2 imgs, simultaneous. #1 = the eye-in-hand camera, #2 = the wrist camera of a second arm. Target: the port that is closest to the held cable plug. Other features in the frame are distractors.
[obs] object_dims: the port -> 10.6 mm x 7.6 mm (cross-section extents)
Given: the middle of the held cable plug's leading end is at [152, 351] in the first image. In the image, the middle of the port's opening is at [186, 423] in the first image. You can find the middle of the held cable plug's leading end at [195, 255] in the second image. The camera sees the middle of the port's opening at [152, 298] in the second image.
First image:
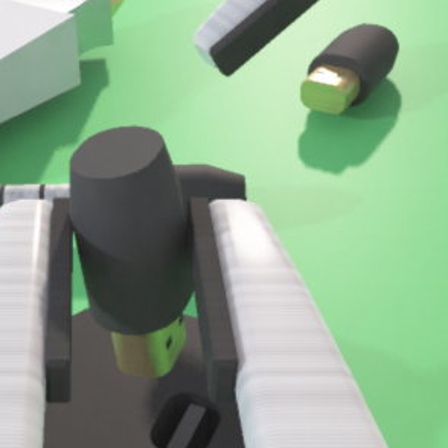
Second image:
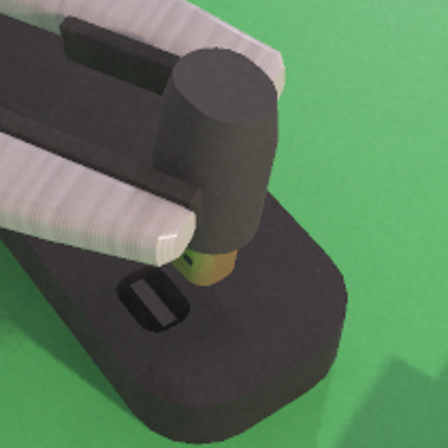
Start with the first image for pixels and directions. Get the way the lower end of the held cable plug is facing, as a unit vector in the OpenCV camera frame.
[0.17, 0.88, 0.44]
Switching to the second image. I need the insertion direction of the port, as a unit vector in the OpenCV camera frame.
[-0.02, 0.53, 0.85]
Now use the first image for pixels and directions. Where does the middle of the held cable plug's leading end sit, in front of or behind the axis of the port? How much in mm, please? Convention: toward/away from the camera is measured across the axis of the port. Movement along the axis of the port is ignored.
4.4 mm behind
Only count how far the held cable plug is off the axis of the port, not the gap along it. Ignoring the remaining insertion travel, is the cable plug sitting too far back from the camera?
Yes.
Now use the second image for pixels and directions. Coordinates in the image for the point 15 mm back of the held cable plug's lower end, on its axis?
[209, 176]
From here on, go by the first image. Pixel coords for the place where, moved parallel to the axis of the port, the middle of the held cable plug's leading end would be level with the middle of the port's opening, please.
[155, 398]
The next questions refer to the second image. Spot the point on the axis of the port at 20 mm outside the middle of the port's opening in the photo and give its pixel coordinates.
[149, 206]
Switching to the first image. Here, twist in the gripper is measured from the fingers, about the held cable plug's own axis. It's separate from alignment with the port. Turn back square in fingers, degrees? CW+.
-24°
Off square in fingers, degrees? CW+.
+24°
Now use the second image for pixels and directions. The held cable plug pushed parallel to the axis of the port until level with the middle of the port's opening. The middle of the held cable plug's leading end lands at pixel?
[195, 291]
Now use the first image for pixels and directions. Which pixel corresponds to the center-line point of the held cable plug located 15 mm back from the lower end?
[135, 255]
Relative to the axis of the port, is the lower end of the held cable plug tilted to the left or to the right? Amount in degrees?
6 degrees right
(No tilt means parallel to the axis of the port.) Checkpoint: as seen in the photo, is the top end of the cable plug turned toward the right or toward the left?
left
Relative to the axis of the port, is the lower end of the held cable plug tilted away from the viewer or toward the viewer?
toward
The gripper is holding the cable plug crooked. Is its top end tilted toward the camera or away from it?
away
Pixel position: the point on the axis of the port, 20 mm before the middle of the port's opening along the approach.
[182, 303]
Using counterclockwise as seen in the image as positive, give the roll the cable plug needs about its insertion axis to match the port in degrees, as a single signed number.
-4
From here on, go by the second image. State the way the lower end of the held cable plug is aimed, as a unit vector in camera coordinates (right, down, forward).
[-0.12, 0.57, 0.81]
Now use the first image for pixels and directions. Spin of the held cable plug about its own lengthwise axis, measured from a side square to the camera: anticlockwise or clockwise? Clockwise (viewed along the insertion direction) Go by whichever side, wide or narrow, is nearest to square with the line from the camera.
clockwise
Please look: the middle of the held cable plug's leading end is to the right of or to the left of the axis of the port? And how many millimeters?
4.0 mm left
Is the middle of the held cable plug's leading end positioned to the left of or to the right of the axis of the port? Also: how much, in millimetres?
4.0 mm left
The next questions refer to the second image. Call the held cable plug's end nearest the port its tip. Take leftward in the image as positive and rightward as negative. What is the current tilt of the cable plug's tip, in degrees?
6°
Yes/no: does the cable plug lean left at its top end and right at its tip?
no
